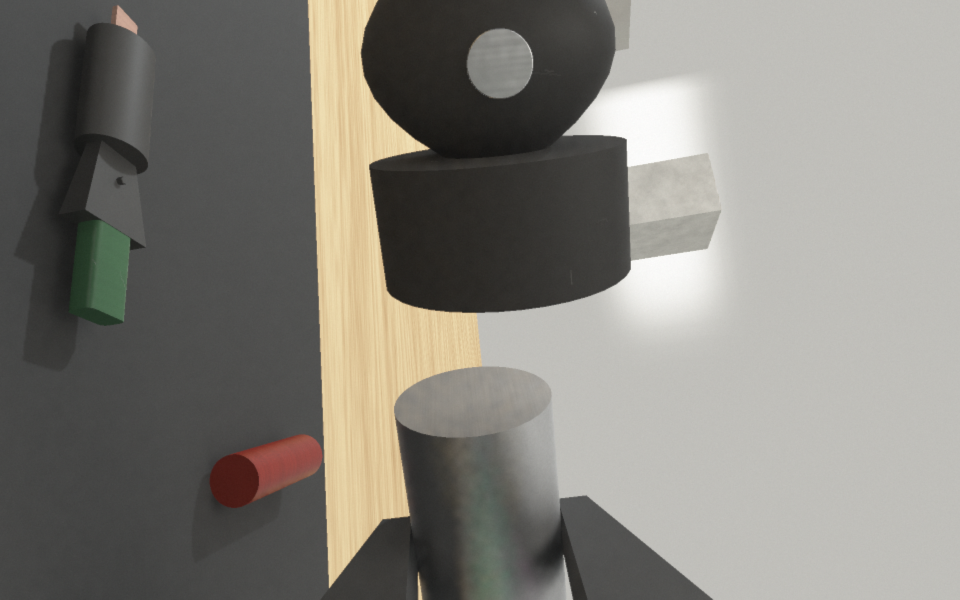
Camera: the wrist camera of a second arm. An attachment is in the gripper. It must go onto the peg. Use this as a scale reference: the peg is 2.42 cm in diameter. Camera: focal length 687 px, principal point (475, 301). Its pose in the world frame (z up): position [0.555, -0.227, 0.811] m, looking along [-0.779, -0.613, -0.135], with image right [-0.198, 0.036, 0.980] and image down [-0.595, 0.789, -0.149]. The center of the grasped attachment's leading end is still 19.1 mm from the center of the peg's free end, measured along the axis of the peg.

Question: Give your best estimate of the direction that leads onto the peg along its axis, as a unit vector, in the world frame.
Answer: [-0.82, 0.57, -0.08]
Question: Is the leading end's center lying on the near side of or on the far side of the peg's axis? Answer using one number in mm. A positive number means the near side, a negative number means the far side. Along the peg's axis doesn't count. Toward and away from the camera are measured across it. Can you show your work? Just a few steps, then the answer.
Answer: Leading end at (507, 273), peg at (472, 398)
Gap along the axis ≈ 19.1 mm
Pushed straight on, it lands at (518, 393)
Its miss has a component of 0.6 px to the far side
Scale that way ≈ 2.83 px/mm
Offset = 0.6 / 2.83 = 0.2 mm
=> -0.2
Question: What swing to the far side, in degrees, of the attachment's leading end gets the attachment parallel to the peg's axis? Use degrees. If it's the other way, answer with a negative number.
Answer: 0
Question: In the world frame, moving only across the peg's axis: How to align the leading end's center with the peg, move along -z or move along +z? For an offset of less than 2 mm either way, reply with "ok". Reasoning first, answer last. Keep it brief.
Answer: Move right ≈ -7.0 mm, along [-0.13, -0.03, 0.99]
Move to the far side ≈ -0.2 mm, along [-0.56, -0.82, -0.10]
z: -7.0 × 0.99 + -0.2 × -0.1 = -6.9 mm
=> -z
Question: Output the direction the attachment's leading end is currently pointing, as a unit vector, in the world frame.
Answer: [-0.82, 0.57, -0.08]
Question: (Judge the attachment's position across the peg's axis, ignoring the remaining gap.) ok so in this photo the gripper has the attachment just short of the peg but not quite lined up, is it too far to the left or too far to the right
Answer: too far to the right
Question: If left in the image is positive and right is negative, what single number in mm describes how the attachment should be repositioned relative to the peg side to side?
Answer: +7.0 mm
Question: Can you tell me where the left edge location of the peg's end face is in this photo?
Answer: (394, 405)
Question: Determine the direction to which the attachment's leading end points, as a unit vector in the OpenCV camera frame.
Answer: [0.10, 0.95, 0.30]
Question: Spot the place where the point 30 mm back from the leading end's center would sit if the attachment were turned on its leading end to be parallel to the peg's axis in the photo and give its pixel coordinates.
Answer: (487, 55)
